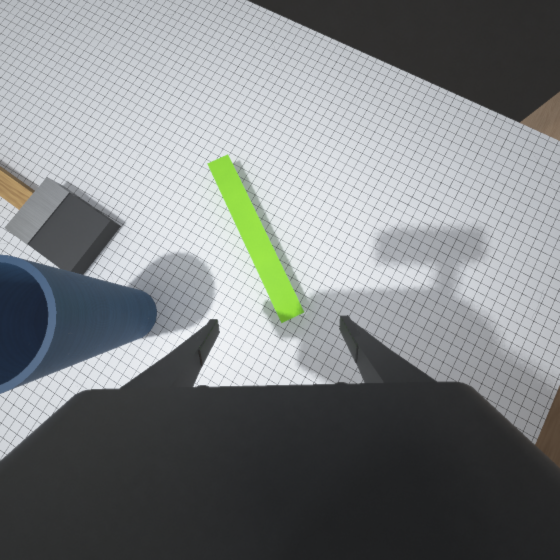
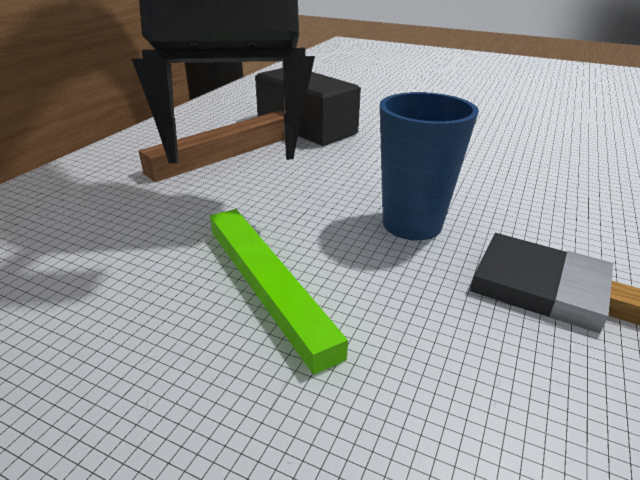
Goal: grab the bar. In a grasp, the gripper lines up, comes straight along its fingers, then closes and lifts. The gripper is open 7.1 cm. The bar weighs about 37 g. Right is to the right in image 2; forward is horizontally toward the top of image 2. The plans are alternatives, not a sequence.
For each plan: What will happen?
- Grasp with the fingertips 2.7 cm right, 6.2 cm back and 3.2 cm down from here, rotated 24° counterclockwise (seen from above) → The fingers miss it, and close on air.
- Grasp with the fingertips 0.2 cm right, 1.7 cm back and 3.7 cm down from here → It slips out of the fingers as they lift.
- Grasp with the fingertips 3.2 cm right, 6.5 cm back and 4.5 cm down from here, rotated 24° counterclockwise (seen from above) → It's held firmly, and lifts cleanly.
